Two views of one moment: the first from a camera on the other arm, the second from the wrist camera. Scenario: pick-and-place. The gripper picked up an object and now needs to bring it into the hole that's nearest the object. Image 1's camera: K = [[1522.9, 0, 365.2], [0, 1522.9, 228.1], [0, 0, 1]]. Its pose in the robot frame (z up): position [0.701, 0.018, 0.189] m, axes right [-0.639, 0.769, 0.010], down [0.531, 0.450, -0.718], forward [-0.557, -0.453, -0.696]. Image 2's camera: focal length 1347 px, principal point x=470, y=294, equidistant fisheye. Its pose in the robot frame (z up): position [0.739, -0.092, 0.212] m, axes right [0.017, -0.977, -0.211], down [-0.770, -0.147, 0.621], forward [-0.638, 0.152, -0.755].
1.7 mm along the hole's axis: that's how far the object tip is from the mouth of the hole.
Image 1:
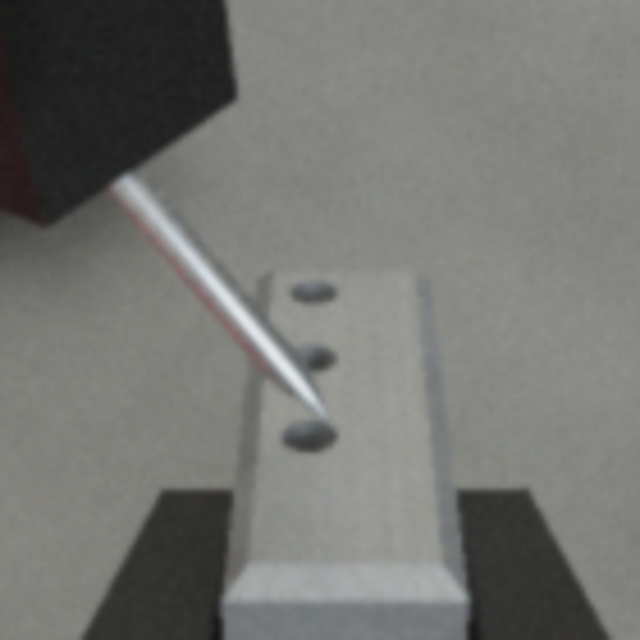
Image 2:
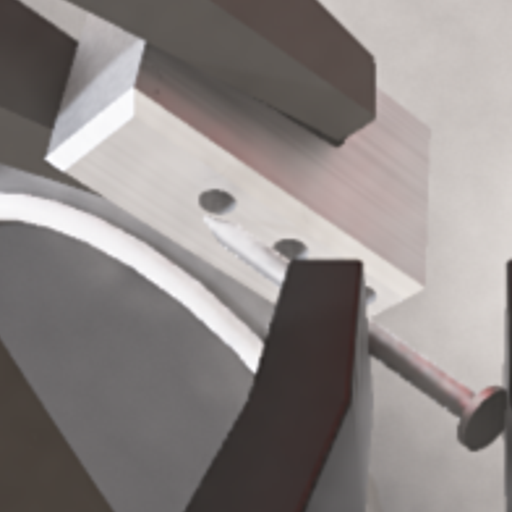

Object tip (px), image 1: x=329, y=420
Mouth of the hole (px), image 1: x=309, y=436
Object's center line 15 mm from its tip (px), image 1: x=211, y=282
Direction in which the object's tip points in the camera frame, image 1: [0.65, 0.76, 0.01]
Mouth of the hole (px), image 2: x=217, y=202
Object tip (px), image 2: x=205, y=217
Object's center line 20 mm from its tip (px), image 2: x=307, y=291
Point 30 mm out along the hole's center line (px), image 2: x=185, y=411
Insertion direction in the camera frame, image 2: [0.01, -0.80, 0.60]
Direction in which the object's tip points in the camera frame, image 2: [-0.70, -0.45, 0.55]
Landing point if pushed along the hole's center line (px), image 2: x=207, y=207
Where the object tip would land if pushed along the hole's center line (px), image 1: x=329, y=437
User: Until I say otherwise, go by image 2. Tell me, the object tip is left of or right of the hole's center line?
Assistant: Left
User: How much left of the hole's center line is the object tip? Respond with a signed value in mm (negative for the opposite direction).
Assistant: +1.1
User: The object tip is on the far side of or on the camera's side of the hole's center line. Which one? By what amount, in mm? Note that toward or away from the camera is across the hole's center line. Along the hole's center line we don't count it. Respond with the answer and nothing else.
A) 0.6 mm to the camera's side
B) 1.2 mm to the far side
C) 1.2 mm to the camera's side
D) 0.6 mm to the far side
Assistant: B
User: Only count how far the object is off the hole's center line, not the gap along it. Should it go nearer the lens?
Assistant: Yes
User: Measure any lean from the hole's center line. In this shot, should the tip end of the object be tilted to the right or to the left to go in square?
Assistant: It should be tilted to the right.
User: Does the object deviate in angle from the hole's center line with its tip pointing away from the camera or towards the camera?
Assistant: Away
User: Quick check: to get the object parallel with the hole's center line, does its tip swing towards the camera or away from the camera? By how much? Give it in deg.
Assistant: 27° towards
